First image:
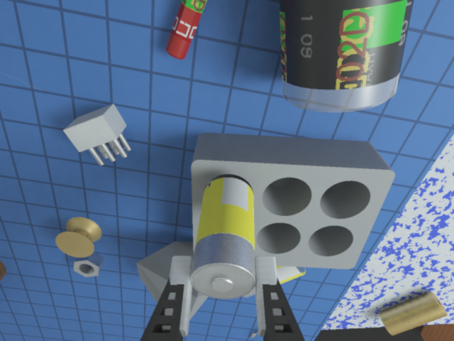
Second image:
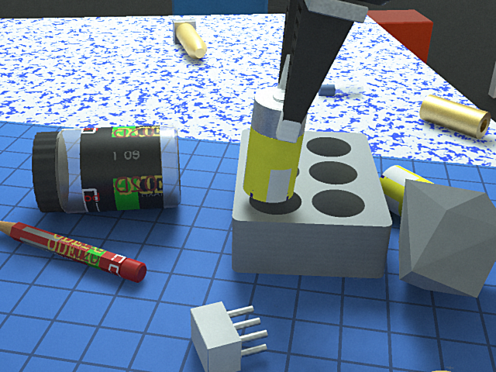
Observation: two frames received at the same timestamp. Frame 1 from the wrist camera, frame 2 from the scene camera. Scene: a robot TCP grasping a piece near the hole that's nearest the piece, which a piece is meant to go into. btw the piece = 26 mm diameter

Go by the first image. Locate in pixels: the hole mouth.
[228, 194]

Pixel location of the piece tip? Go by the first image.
[228, 196]

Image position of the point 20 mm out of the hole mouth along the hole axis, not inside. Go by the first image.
[227, 219]

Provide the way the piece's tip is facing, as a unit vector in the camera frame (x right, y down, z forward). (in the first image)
[0.05, -0.64, 0.76]

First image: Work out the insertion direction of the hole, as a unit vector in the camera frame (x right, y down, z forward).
[0.02, -0.57, 0.82]

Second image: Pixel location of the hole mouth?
[275, 200]

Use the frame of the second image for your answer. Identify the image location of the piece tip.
[268, 189]

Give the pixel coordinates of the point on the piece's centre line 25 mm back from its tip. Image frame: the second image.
[274, 146]

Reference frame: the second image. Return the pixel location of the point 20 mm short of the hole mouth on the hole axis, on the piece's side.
[277, 166]

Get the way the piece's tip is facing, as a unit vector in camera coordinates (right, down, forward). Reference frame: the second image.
[-0.11, 0.85, 0.51]

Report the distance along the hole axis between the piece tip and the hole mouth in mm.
7 mm

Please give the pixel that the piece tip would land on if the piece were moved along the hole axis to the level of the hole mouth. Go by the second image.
[267, 200]

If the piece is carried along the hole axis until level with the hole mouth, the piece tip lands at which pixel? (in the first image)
[228, 188]

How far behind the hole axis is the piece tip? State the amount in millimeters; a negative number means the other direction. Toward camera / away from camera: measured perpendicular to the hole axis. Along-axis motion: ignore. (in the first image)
-4

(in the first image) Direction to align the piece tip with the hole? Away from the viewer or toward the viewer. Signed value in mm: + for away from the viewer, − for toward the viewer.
4

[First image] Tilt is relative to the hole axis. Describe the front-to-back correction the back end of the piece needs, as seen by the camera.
Leaning toward the camera

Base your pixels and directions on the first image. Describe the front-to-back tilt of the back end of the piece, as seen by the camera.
Leaning away from the camera

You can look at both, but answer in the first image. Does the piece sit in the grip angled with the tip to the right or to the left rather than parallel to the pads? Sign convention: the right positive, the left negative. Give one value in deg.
2.8

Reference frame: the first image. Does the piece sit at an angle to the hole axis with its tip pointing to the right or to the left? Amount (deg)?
1.3° right

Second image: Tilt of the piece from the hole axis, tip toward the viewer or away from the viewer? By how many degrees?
1.1° away
